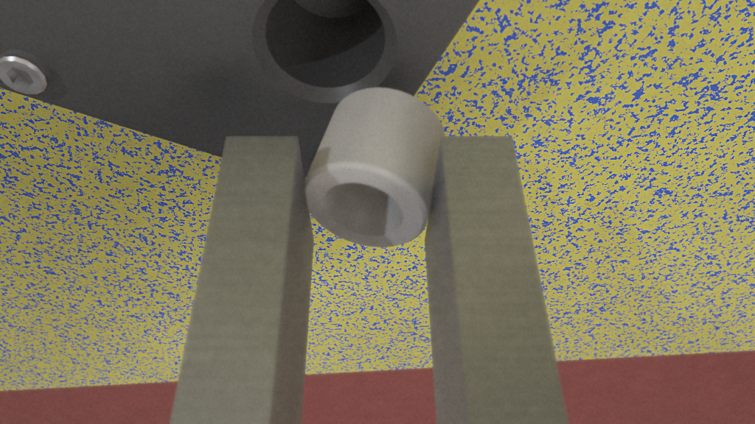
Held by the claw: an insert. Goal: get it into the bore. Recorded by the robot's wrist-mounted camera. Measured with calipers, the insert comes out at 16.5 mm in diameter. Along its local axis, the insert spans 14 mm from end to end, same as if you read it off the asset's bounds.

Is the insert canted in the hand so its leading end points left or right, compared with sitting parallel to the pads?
Right
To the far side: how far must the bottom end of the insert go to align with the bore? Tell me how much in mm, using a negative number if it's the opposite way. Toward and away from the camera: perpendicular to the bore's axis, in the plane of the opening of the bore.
-9
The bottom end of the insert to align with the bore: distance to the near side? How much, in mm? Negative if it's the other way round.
9
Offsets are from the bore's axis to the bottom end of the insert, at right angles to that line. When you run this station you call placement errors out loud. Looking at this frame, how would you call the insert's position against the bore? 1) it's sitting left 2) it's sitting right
2
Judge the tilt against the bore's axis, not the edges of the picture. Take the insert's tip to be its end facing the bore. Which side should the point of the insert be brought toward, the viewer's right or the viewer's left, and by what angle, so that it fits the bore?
The viewer's left, 13.7°
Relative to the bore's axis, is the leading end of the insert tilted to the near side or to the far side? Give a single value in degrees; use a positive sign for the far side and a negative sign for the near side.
-1.6
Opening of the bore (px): (324, 46)
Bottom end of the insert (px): (387, 134)
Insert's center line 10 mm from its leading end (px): (371, 185)
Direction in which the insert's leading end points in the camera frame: [0.24, -0.76, 0.60]
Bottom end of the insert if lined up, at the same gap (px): (321, 83)
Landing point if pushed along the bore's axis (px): (387, 97)
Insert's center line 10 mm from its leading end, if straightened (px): (389, 186)
